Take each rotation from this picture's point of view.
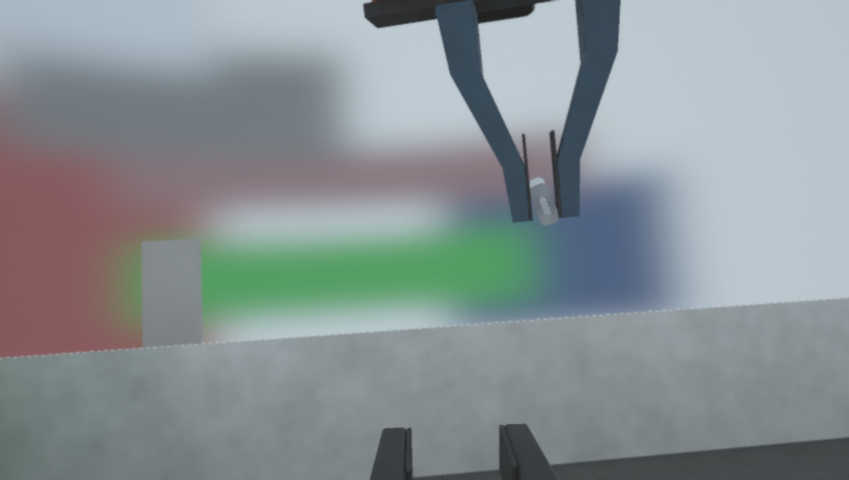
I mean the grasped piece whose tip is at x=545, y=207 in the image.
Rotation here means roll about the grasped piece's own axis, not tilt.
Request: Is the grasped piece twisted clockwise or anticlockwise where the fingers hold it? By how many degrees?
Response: anticlockwise, 16°
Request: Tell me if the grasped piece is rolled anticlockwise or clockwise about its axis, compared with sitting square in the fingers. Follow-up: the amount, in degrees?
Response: anticlockwise, 16°
